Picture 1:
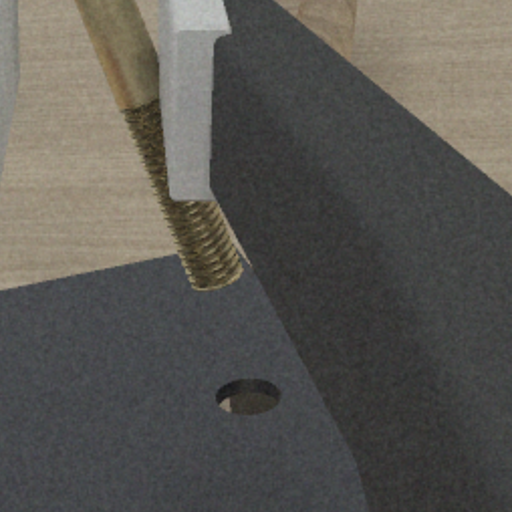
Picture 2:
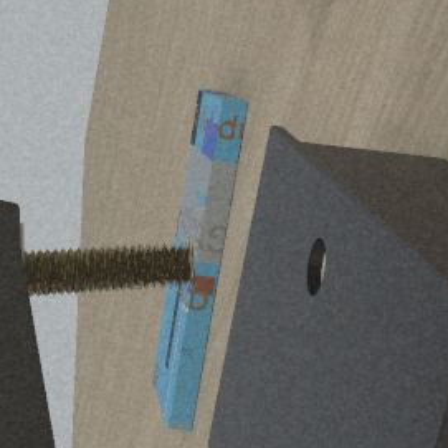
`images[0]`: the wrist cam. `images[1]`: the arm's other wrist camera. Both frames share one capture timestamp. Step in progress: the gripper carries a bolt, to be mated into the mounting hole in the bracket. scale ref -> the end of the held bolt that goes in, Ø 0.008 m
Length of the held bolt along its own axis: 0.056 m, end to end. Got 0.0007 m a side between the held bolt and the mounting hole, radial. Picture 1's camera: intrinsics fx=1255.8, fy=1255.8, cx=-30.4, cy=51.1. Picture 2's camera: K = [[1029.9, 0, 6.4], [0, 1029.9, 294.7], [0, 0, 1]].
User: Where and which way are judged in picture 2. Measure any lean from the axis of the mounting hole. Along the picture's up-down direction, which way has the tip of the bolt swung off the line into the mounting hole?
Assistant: Upward
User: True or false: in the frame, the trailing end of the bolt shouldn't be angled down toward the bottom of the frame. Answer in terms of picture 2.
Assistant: True
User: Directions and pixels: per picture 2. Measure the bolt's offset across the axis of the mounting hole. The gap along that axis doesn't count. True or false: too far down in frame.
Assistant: True
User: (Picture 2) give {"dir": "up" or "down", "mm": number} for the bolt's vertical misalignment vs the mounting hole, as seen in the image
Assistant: {"dir": "down", "mm": 1.8}
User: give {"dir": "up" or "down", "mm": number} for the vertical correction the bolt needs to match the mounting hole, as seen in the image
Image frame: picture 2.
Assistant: {"dir": "up", "mm": 1.8}
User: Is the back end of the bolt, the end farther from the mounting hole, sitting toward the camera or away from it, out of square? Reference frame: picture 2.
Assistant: Away from it
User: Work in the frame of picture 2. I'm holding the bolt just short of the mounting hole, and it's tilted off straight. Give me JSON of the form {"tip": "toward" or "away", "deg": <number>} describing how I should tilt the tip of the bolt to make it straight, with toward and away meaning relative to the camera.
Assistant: {"tip": "away", "deg": 11}
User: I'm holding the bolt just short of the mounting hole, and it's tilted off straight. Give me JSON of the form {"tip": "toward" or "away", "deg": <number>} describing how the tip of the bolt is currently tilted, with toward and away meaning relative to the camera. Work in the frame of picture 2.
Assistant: {"tip": "toward", "deg": 11}
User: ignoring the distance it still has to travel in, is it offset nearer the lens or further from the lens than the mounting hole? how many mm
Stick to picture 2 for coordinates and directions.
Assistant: further from the lens, 1.7 mm
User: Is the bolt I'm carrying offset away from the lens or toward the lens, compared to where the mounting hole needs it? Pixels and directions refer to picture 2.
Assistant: It's offset away from the lens.
